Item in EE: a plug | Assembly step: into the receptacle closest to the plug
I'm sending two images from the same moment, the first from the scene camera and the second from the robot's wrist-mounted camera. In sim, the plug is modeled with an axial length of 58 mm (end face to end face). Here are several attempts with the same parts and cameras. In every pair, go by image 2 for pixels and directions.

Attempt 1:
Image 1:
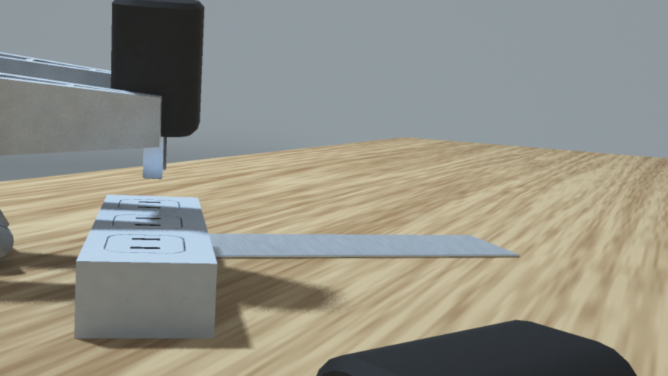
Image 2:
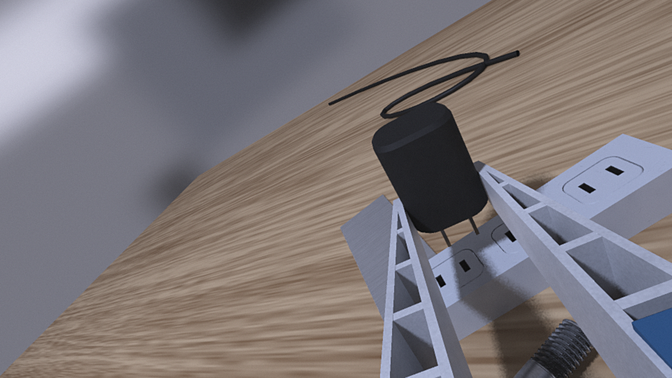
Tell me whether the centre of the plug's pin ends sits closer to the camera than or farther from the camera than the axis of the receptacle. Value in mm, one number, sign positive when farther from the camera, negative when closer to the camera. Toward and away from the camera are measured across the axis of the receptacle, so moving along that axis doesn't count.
+1.3

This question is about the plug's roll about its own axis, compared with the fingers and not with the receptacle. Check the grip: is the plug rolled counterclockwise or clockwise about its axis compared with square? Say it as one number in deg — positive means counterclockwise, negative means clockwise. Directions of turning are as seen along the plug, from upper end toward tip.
0

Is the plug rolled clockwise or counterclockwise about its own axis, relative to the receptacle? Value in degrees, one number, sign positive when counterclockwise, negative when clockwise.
-6

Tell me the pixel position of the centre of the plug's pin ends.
(462, 237)

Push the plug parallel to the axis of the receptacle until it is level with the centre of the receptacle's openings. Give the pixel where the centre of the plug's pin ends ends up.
(475, 256)

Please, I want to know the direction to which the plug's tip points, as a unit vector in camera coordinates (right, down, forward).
[0.48, 0.79, 0.38]

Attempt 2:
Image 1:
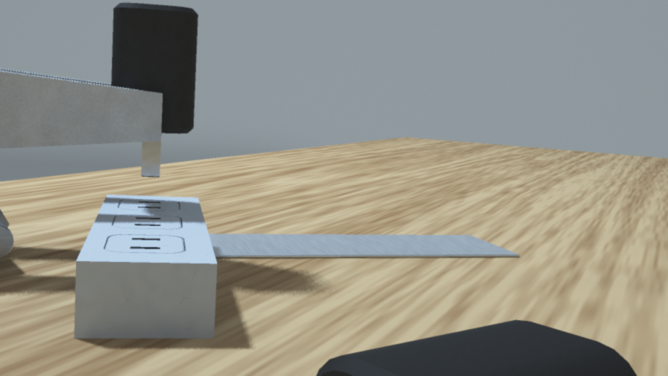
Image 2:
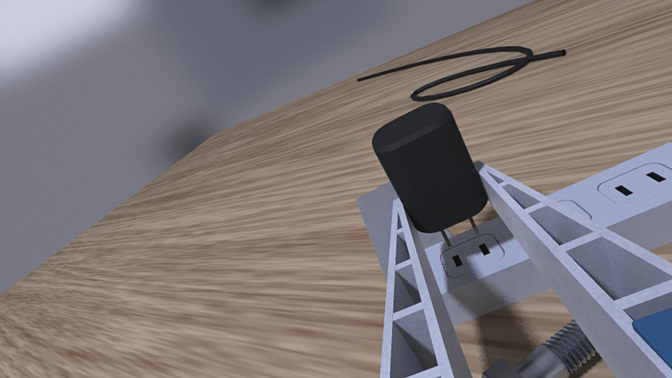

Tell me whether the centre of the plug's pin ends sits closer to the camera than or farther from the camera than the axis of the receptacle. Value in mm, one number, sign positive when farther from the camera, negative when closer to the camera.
0.0

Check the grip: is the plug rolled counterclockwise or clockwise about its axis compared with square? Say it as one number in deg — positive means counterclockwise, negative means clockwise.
0

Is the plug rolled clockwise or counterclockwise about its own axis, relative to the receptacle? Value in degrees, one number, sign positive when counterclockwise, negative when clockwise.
0

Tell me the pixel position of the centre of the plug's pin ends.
(462, 237)

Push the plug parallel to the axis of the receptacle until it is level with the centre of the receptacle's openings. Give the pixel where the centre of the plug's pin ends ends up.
(470, 255)

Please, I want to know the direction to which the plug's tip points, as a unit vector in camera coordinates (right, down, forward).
[0.48, 0.79, 0.38]

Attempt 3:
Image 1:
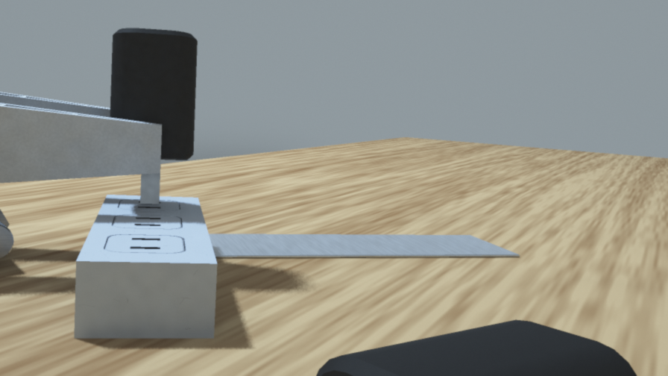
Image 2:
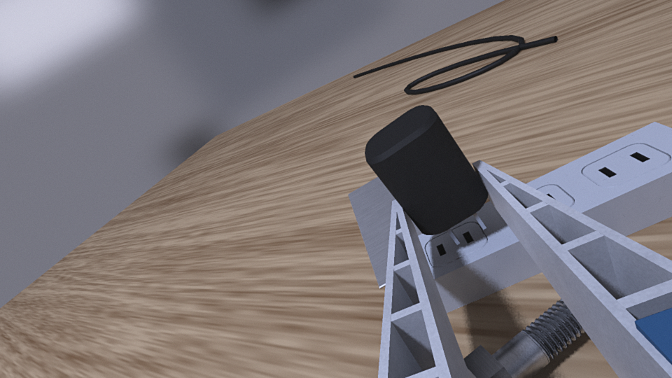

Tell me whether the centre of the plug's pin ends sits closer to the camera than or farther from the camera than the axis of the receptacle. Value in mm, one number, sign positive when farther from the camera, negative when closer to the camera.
+0.2

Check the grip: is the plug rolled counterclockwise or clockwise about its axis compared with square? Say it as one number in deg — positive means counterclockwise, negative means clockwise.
0

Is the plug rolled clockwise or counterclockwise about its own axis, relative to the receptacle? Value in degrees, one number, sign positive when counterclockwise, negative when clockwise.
0

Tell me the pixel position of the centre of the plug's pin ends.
(469, 233)

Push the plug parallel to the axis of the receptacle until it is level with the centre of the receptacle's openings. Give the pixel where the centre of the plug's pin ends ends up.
(471, 235)

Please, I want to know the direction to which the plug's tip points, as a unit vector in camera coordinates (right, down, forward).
[0.60, 0.72, 0.34]
